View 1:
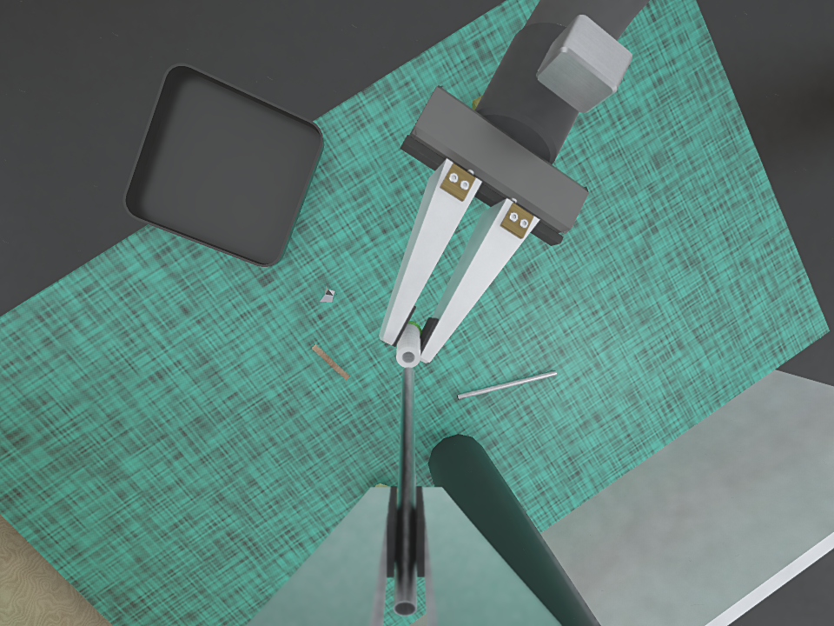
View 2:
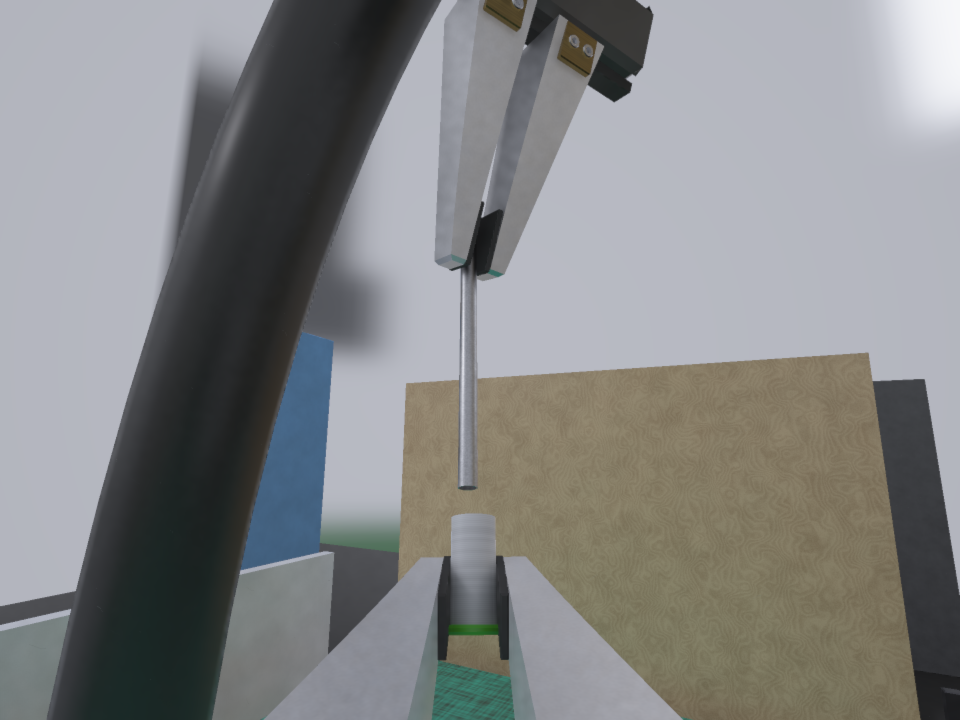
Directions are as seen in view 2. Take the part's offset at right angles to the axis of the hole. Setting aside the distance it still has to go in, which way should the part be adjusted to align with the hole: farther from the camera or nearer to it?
Nearer
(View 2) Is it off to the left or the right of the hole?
left
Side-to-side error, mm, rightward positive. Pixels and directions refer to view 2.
-1.9 mm
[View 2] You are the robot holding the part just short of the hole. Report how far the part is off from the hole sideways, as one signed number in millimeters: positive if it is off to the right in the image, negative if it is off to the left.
-1.9 mm
